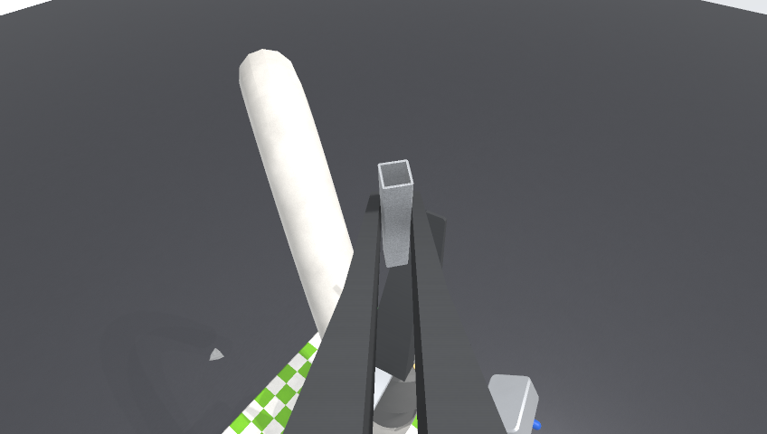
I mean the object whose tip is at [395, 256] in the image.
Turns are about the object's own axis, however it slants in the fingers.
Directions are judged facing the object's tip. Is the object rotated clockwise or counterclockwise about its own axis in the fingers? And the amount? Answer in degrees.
Clockwise, 11 degrees

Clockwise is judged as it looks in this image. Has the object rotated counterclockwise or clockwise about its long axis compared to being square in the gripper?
Counterclockwise

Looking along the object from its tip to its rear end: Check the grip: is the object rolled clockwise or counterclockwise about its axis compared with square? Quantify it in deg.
Clockwise, 11 degrees

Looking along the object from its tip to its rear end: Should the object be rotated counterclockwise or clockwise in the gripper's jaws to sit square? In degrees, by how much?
Counterclockwise, 11 degrees
